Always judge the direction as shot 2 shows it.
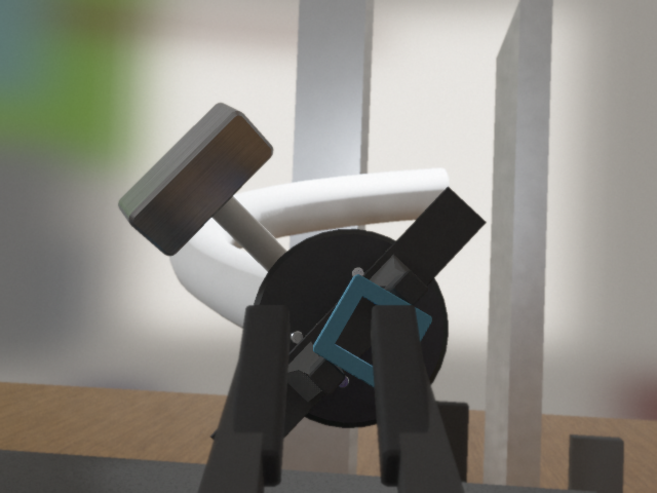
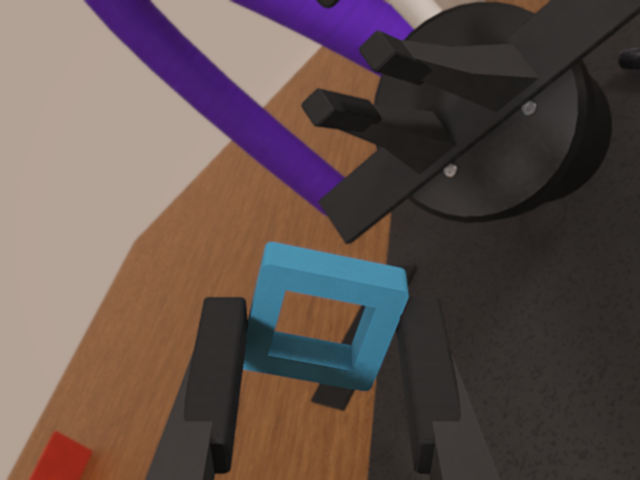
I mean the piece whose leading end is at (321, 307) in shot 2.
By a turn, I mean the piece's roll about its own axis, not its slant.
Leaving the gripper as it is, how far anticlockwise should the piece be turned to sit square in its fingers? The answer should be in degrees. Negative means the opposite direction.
13
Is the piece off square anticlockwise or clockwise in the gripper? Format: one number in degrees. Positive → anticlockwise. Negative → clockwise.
-13
